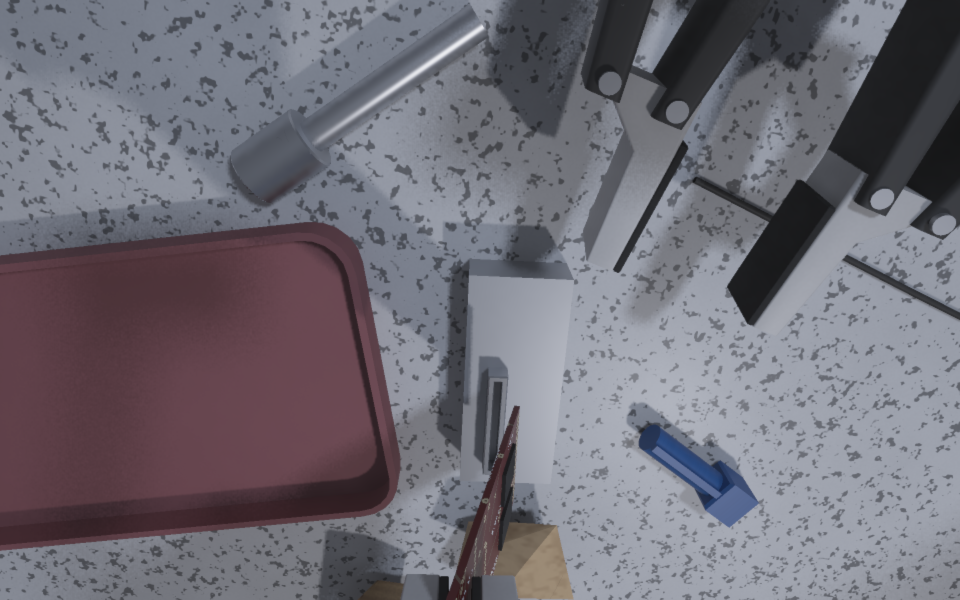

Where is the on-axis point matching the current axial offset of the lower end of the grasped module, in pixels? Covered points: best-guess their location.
[497, 465]
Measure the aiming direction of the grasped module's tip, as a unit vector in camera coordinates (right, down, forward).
[0.22, -0.36, 0.91]
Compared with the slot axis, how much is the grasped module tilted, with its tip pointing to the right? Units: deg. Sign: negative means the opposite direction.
14
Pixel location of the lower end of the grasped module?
[514, 454]
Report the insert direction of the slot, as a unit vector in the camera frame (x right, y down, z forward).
[-0.01, -0.38, 0.92]
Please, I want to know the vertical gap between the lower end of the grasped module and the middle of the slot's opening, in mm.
19.0
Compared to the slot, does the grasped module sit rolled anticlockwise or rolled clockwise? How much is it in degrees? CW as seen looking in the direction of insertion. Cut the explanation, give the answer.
1° anticlockwise
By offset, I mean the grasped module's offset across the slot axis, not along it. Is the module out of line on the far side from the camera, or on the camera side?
On the camera side, 3.4 mm.
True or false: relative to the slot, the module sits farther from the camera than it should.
False
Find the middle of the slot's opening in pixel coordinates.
[495, 428]
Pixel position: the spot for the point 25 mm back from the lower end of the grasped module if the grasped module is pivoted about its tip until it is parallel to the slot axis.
[520, 515]
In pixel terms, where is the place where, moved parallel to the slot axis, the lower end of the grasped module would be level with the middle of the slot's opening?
[510, 417]
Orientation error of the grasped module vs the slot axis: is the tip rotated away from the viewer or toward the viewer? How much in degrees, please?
2° away
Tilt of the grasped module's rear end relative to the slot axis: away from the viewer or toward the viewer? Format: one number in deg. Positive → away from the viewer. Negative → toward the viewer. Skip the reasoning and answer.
-2
